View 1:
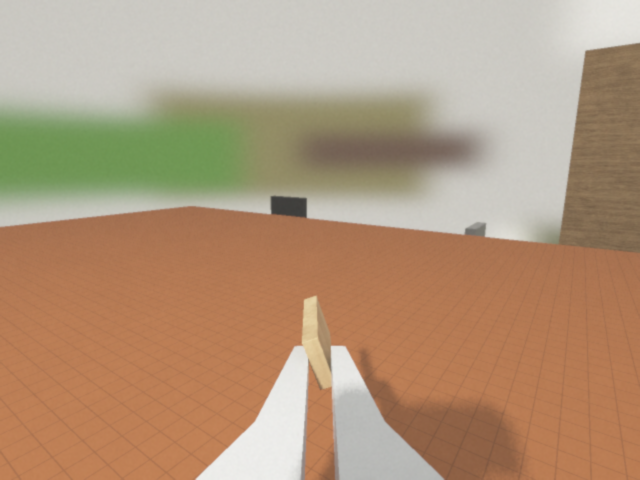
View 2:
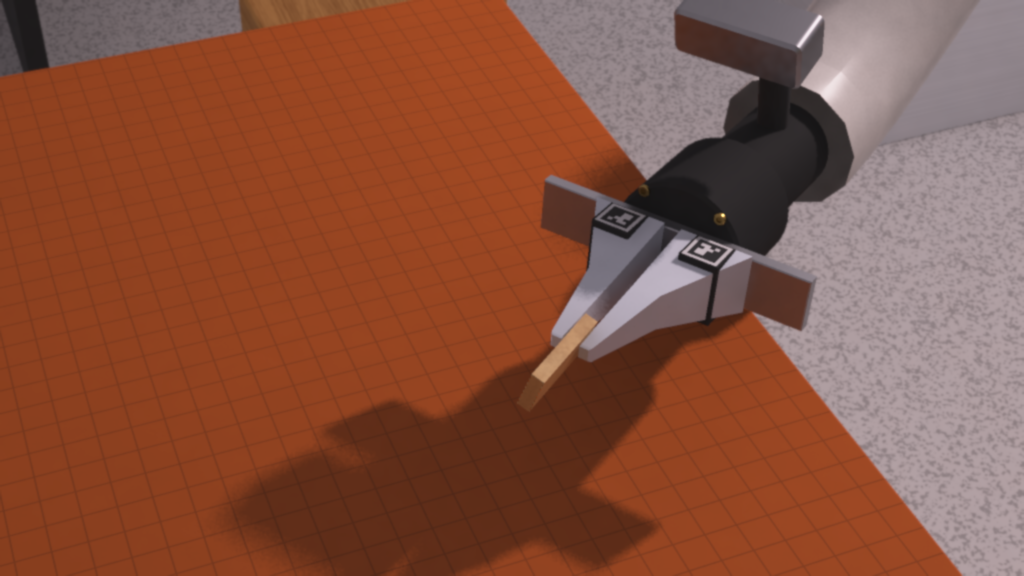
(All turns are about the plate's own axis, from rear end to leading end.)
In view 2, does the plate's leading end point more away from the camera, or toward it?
Toward
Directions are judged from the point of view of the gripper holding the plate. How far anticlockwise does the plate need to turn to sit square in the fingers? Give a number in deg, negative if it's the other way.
-18.9
